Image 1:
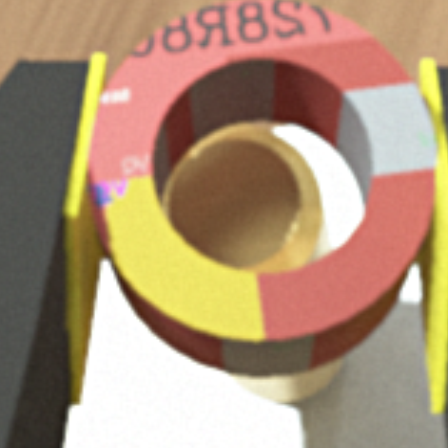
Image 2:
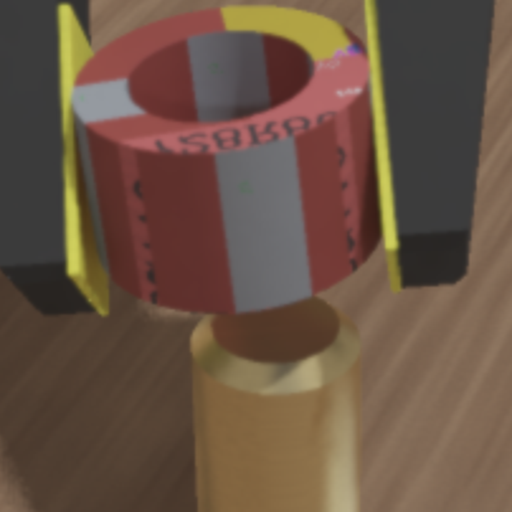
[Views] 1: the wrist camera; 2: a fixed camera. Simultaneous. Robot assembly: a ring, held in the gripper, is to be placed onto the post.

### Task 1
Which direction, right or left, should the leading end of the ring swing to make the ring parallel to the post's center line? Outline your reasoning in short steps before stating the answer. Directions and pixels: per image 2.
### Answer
Leading end at (240, 231)
10 mm back along its center line: (229, 142)
If it were straight, that would be at (238, 142)
The difference has a component of 9.4 px left
At about 10.68 px/mm, that's 9.4 / 10.68 = 0.9 mm
Its top leans asin(0.9 / 10) = 5° that way, so its leading end points right
Answer: left

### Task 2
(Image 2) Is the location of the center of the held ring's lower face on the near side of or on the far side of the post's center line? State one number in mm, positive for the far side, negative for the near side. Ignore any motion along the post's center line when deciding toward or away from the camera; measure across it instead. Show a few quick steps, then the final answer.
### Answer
Image 2: leading end at (240, 231), post at (275, 324)
Image 1: leading end at (261, 219), post at (234, 203)
Let g be the gap along the axis, d the offset away from image 2's camera, and s the offset to the right in image 2
s ≈ -3.1 mm
In image 2 it looks 8.9 mm out along the axis: 0.81 g + 0.58 d + 0.01 s = 8.9
In image 1 it looks -2.1 mm out along the axis: 0.29 g - 0.91 d + 0.31 s = -2.1
Solving: g = 8.2 mm, d = 3.9 mm
Answer: 3.9

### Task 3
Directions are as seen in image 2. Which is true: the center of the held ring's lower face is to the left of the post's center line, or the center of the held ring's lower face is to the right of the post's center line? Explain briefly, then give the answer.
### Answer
Leading end at (240, 231), post at (275, 324)
Gap along the axis ≈ 8.2 mm
Pushed straight on, it lands at (242, 302)
Its miss has a component of 32.2 px left
Scale that way ≈ 10.33 px/mm
Offset = 32.2 / 10.33 = 3.1 mm
Answer: left
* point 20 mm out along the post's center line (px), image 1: (210, 137)
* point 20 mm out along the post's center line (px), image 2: (272, 146)
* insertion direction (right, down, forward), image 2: [0.03, 0.88, 0.48]
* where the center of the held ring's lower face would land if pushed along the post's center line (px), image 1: (268, 243)
